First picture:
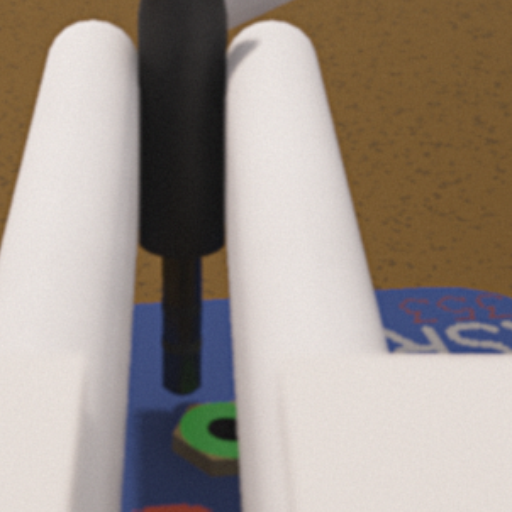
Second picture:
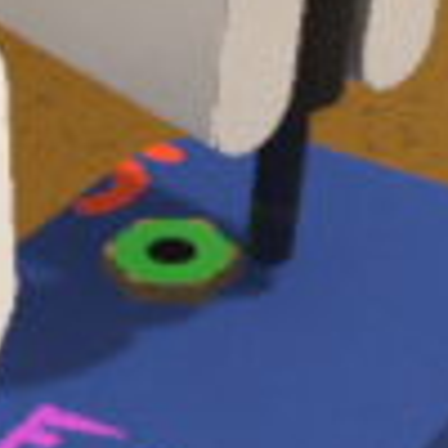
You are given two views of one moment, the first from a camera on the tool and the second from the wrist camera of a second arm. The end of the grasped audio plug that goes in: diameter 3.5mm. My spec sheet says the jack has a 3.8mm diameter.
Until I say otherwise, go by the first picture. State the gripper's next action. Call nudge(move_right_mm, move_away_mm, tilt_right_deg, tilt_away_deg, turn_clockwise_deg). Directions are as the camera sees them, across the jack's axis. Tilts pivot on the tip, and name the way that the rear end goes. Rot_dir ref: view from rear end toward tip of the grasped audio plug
nudge(4.3, -5.4, 3, -3, 0)

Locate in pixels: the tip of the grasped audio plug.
(181, 389)

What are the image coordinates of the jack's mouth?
(229, 429)

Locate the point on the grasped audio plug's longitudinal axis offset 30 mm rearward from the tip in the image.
(182, 62)

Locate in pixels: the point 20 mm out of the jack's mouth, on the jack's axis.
(245, 216)

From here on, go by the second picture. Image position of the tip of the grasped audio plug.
(267, 256)

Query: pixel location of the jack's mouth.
(171, 251)

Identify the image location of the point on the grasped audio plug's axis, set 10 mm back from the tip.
(283, 135)

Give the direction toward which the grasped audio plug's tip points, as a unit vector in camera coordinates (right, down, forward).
[-0.13, 0.87, 0.47]

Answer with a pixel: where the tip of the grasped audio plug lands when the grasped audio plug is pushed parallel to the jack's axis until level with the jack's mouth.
(267, 259)

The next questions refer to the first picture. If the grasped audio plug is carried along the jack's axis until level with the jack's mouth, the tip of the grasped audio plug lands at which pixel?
(181, 391)
